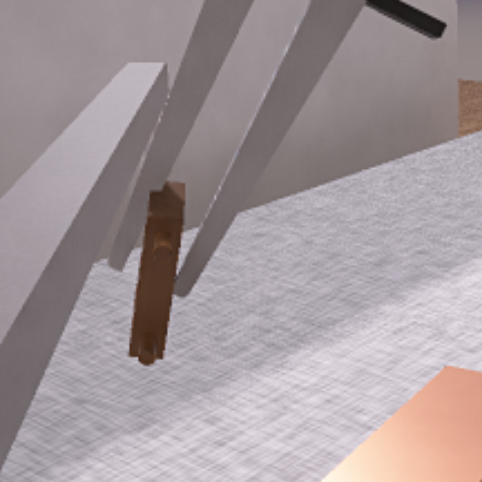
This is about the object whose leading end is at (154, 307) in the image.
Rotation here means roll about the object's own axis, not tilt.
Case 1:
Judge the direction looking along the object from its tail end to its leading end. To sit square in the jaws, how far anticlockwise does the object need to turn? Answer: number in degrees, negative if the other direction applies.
17
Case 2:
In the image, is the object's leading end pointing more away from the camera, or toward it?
toward
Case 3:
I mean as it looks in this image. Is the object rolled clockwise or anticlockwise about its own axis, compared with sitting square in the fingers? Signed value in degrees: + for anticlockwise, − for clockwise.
17
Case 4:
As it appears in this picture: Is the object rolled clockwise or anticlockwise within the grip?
anticlockwise
